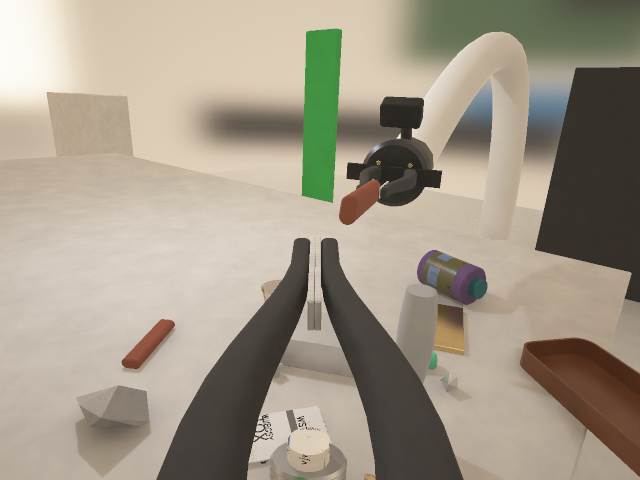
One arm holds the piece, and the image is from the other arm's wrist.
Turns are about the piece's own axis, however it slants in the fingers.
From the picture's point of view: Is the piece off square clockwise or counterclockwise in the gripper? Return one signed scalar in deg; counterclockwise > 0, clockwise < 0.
-4.9
